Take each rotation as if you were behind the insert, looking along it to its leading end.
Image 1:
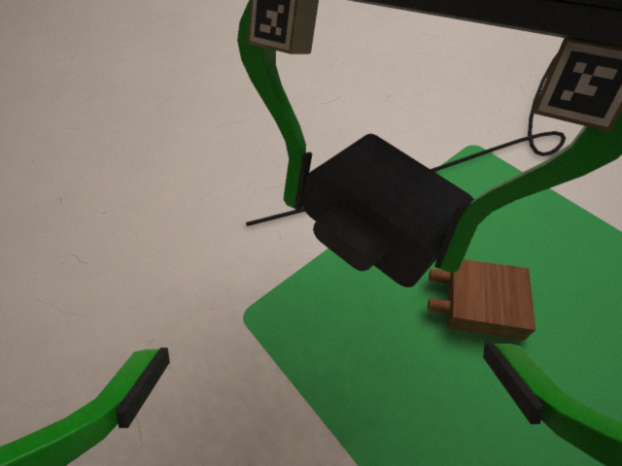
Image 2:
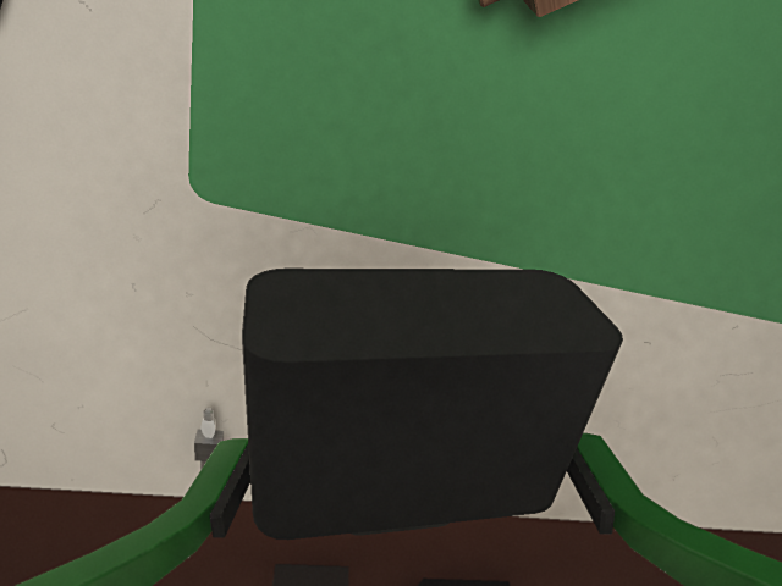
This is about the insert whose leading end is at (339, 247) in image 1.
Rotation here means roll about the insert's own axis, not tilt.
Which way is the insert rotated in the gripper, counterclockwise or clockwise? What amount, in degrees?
11° counterclockwise
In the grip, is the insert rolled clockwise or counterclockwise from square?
Counterclockwise
